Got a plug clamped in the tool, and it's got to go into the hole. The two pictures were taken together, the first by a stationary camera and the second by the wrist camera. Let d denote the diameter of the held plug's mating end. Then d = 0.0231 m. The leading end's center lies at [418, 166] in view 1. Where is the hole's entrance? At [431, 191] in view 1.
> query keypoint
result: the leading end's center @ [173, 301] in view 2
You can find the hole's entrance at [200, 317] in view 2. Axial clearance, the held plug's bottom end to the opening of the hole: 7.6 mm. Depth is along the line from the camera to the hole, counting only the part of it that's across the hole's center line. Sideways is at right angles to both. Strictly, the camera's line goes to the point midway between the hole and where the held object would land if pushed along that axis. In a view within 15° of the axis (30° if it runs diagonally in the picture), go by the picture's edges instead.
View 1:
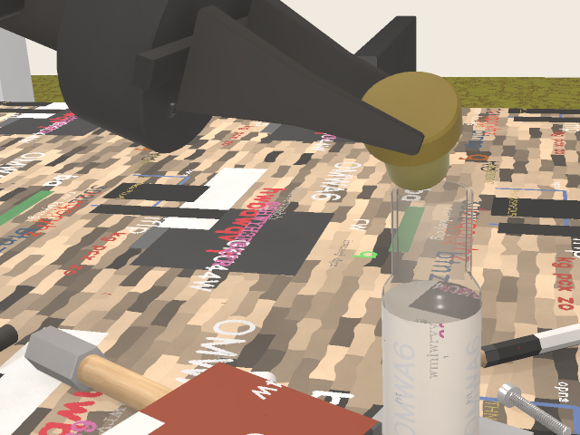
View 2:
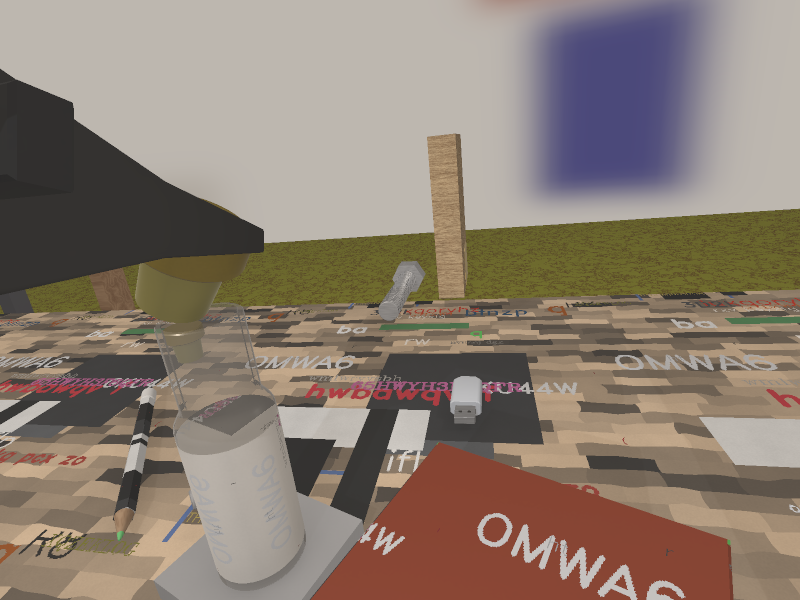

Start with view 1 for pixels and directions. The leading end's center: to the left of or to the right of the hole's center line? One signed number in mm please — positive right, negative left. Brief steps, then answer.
Leading end at [418, 166], hole at [431, 191]
Gap along the axis ≈ 7.6 mm
Pushed straight in, it lands at [418, 187]
Its miss has a component of 13.8 px left
Scale that way ≈ 2.99 px/mm
Offset = 13.8 / 2.99 = 4.6 mm
So: -4.6
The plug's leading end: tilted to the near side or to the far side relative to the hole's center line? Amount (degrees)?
Far side, 34°
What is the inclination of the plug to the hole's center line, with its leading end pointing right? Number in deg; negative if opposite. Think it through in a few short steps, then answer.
Leading end at [418, 166]
20 mm back along its center line: [411, 126]
If it were straight, that would be at [418, 108]
The difference has a component of 6.1 px left
At about 3.1 px/mm, that's 6.1 / 3.1 = 2.0 mm
Its top leans asin(2.0 / 20) = 6° that way, so its leading end points right
So: 6
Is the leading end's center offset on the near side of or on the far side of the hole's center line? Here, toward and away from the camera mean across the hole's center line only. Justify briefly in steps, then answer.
View 1: leading end at [418, 166], hole at [431, 191]
View 2: leading end at [173, 301], hole at [200, 317]
Let g be the gap along the axis, d the offset away from view 1's camera, and s the offset to the right in view 1
s ≈ -4.6 mm
In view 1 it looks 8.6 mm out along the axis: 0.95 g + 0.32 d = 8.6
In view 2 it looks -6.1 mm across the axis (right is positive): -0.85 d + 0.53 s = -6.1
Solving: g = 7.6 mm, d = 4.3 mm
So: Far side
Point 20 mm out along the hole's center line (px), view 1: [432, 133]
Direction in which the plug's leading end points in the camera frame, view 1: [0.22, 0.59, 0.77]
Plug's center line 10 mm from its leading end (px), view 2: [181, 275]
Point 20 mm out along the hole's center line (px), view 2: [184, 258]
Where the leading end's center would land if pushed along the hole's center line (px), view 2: [180, 323]
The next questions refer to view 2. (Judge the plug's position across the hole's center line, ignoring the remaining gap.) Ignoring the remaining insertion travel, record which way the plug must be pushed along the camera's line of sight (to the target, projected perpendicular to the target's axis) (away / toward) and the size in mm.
Away, 1.5 mm
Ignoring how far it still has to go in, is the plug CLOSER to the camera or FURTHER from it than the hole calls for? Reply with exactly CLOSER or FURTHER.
CLOSER
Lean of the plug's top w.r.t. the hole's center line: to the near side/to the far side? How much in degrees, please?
Near side, 25°
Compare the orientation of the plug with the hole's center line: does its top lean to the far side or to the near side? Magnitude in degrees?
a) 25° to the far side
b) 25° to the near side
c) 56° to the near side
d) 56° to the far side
b
